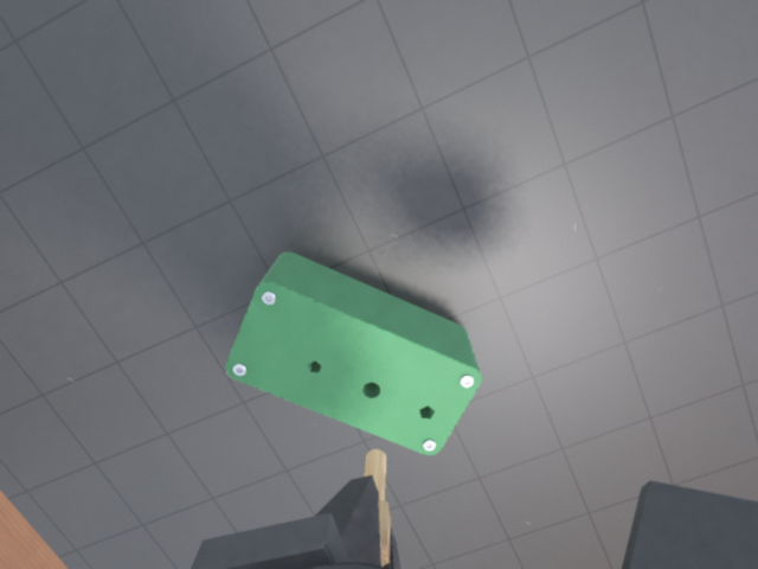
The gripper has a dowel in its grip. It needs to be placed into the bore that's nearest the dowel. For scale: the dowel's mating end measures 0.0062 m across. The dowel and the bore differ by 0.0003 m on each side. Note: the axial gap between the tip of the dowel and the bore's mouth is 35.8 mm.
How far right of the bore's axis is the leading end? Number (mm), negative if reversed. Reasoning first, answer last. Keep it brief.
Leading end at (376, 456), bore at (371, 390)
Gap along the axis ≈ 35.8 mm
Pushed straight in, it lands at (378, 393)
Its miss has a component of 7.3 px right
Scale that way ≈ 2.69 px/mm
Offset = 7.3 / 2.69 = 2.7 mm
Answer: 2.7
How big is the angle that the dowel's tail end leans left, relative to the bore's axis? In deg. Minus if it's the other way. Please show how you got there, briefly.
Leading end at (376, 456)
10 mm back along its center line: (374, 477)
If it were straight, that would be at (375, 478)
The difference has a component of 0.8 px left
At about 3.46 px/mm, that's 0.8 / 3.46 = 0.2 mm
Its tail end leans asin(0.2 / 10) = 1° that way, so its leading end points right
Answer: 1
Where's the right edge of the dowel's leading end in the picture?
(383, 456)
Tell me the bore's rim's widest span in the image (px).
18 px
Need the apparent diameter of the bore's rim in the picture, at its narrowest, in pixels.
16 px
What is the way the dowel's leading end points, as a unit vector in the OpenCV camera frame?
[0.04, -0.31, 0.95]
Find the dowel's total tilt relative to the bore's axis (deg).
2°
